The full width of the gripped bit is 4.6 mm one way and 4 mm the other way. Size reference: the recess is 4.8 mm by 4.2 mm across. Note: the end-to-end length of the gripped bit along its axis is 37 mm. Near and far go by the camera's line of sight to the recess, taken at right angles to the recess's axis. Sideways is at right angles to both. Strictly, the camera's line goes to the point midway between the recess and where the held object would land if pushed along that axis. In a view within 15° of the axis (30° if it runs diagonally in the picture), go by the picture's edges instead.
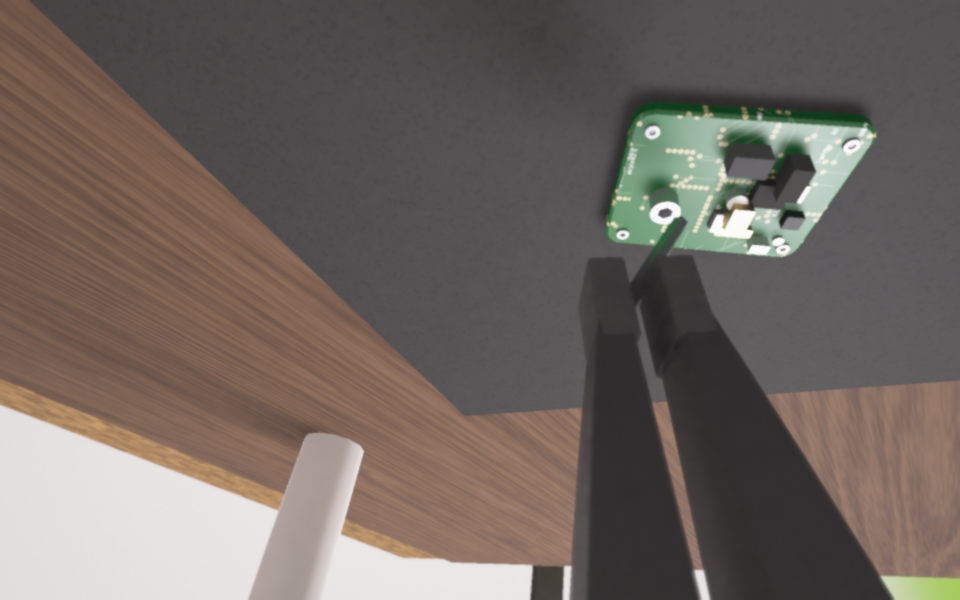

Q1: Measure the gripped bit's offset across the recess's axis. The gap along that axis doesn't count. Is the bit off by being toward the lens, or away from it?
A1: Toward the lens, 3.4 mm.

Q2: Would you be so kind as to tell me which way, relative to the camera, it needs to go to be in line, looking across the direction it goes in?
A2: Away from the camera

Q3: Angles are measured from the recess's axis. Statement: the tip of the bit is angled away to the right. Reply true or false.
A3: true

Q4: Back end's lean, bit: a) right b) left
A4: b

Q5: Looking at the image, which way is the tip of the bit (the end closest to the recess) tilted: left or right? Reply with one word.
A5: right

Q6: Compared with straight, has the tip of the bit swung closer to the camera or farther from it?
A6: farther

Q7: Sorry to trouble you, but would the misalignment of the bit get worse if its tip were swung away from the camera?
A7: Yes

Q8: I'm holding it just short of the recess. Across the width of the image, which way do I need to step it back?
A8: To the left.
